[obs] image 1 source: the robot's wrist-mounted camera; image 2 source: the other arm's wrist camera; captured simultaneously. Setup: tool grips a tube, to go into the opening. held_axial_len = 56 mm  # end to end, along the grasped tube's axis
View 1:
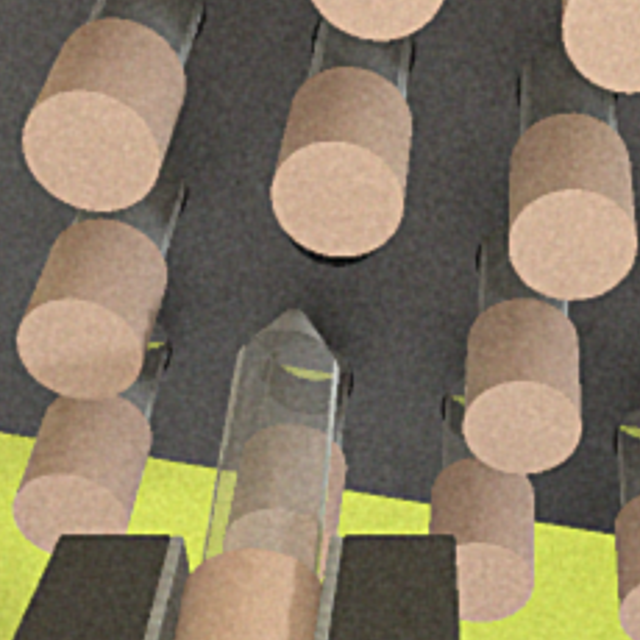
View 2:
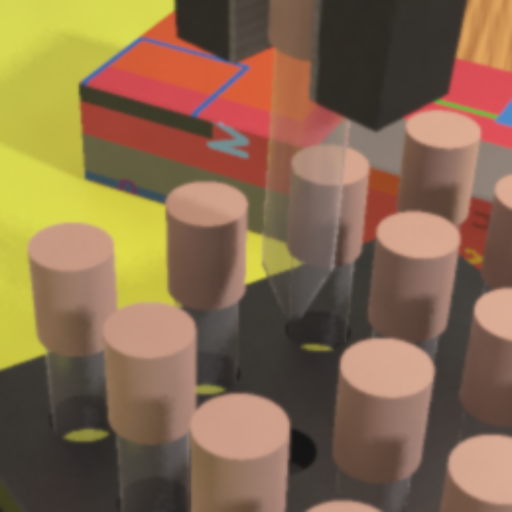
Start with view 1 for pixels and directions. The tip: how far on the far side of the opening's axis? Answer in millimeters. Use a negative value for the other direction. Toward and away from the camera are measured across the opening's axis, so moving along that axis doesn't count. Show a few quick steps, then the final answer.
View 1: tip at (294, 319), opening at (334, 225)
View 2: tip at (293, 314), opening at (281, 450)
Let g be the gap along the axis, d the offset away from view 1's camera, and s the offset to the right in view 1
s ≈ -2.4 mm
In view 1 it looks 10.0 mm out along the axis: 0.52 g + 0.85 d + 0.01 s = 10.0
In view 2 it looks 19.3 mm out along the axis: 0.74 g - 0.38 d - 0.55 s = 19.3
Solving: g = 23.1 mm, d = -2.3 mm
Answer: -2.3

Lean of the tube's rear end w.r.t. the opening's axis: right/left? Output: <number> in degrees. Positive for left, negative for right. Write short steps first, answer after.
Tip at (294, 319)
30 mm back along its center line: (267, 513)
If it were straight, that would be at (256, 513)
The difference has a component of 10.8 px right
At about 11.6 px/mm, that's 10.8 / 11.6 = 0.9 mm
Its rear end leans asin(0.9 / 30) = 2° that way, so its tip points left
Answer: -2
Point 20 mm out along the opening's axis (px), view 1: (316, 326)
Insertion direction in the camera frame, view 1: [-0.01, -0.65, 0.76]
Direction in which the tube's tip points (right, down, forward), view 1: [-0.04, -0.65, 0.76]
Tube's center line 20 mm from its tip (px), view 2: (303, 191)
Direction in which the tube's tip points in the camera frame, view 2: [-0.06, 0.69, 0.72]
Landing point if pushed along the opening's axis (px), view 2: (285, 436)
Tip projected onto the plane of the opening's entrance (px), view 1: (316, 203)
